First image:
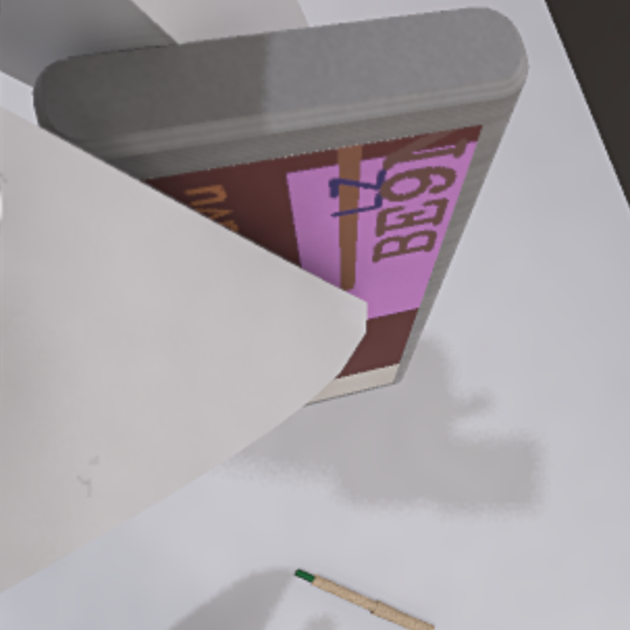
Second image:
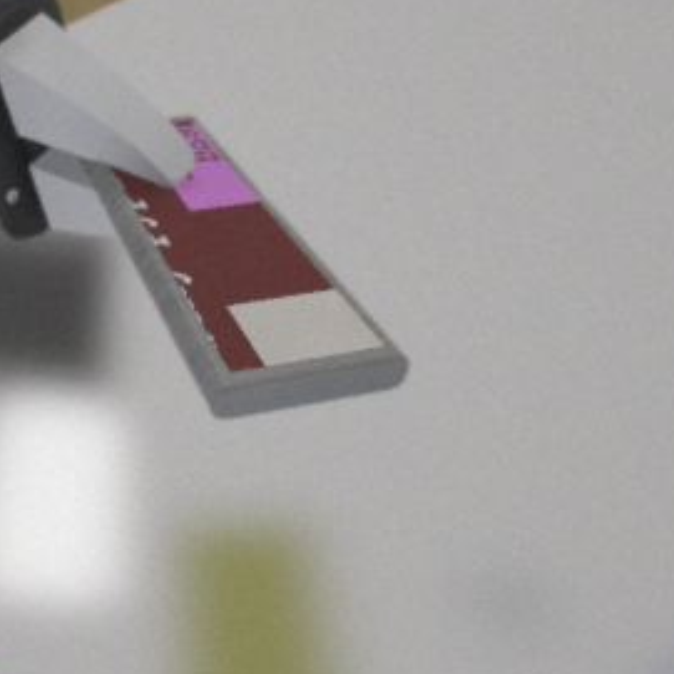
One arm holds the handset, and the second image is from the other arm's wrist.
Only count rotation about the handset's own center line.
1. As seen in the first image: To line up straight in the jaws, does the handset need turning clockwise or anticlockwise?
clockwise
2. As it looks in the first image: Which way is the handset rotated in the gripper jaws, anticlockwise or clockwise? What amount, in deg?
16 deg anticlockwise
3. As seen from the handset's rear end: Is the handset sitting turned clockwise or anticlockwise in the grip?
anticlockwise
